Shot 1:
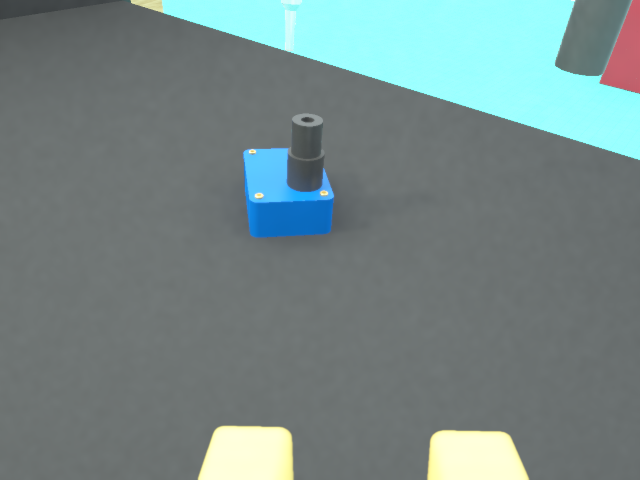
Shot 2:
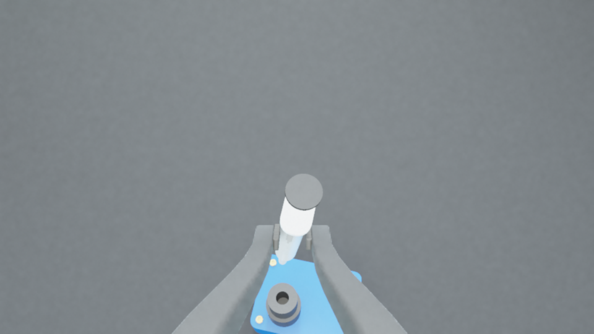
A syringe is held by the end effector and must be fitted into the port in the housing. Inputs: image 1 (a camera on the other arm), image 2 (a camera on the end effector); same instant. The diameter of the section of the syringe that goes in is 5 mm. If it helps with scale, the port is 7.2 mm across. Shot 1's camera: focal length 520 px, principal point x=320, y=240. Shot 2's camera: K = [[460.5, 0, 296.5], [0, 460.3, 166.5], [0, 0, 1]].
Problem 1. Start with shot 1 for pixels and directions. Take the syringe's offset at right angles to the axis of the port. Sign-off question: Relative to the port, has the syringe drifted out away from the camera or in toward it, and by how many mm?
In toward the camera, 3.0 mm
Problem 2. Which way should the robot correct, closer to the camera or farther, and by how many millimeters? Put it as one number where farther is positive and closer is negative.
+3.0 mm
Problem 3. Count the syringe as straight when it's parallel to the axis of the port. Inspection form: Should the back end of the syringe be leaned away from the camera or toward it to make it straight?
The back end should be leaned 6° toward the camera.
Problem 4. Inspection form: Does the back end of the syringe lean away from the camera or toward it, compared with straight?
The back end leans 6° away from the camera.
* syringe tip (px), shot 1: x=289, y=50
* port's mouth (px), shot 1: x=307, y=119
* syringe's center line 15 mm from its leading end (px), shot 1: x=290, y=17
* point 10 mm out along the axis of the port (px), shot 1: x=308, y=101
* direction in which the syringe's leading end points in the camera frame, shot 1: [-0.07, 0.86, 0.50]
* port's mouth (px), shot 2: x=282, y=297
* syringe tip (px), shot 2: x=282, y=260
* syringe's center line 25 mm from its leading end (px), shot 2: x=286, y=248
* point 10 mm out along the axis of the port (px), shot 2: x=281, y=294
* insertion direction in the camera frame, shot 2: [0.00, 0.44, 0.90]
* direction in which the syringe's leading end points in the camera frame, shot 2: [-0.09, 0.39, 0.91]
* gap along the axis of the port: 36.8 mm
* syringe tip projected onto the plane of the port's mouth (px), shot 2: x=284, y=277
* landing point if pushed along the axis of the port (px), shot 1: x=287, y=121
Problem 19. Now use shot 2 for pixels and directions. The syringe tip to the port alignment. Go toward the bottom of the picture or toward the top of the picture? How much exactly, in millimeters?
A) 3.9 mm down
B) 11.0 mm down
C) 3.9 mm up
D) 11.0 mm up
B
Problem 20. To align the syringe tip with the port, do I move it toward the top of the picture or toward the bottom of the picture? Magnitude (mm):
11.0 mm down
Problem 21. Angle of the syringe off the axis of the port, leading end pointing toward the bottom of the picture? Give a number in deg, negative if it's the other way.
-3
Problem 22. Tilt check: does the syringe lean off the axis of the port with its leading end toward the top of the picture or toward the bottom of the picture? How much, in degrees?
3 deg up
